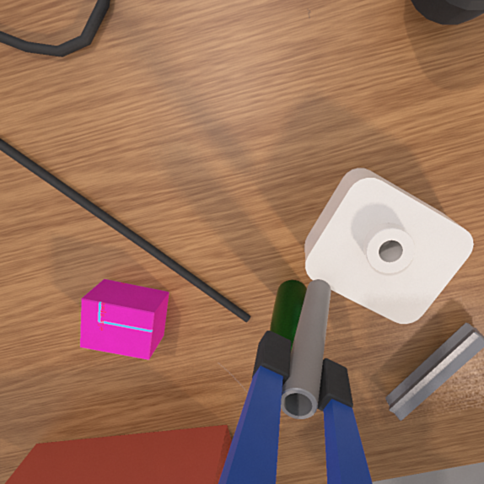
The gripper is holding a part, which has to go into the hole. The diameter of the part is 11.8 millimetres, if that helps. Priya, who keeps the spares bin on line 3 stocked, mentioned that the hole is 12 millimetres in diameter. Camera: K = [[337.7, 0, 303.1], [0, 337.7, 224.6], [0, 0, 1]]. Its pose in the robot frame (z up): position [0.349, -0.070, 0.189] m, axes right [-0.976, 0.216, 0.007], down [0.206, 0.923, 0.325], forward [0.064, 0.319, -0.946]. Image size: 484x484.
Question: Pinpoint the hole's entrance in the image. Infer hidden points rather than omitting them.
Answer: (390,251)
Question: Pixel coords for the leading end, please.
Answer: (319,289)
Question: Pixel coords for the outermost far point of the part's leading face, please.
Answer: (322,300)
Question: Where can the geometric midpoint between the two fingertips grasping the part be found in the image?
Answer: (303,355)
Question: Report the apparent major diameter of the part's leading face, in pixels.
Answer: 24
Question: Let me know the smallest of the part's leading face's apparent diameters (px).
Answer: 21
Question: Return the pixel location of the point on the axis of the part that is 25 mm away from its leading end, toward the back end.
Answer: (313,318)
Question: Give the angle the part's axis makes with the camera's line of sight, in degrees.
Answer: 29.1
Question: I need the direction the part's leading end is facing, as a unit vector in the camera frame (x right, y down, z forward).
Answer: [0.13, -0.31, 0.94]
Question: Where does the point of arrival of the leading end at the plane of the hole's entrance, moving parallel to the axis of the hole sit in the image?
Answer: (318,285)
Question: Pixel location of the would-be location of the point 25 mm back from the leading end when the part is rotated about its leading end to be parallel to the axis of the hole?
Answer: (322,319)
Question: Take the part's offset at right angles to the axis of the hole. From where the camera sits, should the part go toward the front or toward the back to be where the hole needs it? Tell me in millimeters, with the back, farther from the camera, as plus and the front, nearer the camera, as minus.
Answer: -6.1 mm
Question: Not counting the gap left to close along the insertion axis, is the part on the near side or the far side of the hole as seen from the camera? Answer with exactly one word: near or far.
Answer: far
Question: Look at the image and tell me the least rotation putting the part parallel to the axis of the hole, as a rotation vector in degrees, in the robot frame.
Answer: [-3, -8, 0]
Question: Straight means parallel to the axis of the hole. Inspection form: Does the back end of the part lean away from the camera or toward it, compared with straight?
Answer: The back end leans 3.6° toward the camera.
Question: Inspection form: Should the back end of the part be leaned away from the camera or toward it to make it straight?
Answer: The back end should be leaned 3.6° away from the camera.
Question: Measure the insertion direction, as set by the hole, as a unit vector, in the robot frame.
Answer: [0.00, 0.00, -1.00]
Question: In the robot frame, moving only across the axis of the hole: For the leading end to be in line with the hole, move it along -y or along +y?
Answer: -y
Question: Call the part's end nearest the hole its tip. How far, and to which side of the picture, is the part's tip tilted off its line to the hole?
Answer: 7.3° to the right
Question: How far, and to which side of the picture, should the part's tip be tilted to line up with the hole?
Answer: 7.3° to the left
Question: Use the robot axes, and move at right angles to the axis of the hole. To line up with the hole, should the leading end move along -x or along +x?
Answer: -x
